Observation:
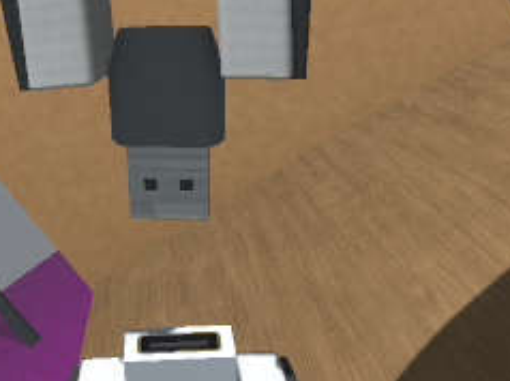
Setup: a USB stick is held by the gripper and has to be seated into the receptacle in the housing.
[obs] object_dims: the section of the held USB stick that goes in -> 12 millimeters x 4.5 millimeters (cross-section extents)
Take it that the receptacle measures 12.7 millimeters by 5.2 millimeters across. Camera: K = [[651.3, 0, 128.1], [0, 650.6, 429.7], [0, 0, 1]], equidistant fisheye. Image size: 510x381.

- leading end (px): (170, 214)
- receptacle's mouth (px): (179, 342)
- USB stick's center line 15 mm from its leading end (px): (167, 121)
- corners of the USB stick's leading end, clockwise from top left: (134, 208), (210, 210), (208, 220), (130, 219)
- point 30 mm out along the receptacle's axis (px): (168, 163)
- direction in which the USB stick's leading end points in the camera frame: [0.06, 0.76, 0.64]
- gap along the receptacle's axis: 20 mm
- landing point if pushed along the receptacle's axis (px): (177, 328)
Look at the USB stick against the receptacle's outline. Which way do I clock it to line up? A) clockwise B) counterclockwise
B
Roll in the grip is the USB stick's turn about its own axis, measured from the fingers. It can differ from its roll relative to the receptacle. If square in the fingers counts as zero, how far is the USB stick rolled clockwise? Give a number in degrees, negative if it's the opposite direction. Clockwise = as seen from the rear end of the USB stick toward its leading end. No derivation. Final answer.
0
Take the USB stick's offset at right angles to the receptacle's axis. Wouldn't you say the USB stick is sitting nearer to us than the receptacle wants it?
No
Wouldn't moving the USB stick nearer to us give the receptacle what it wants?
Yes
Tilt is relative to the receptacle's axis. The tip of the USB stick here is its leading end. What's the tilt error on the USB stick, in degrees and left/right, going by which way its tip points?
2° left
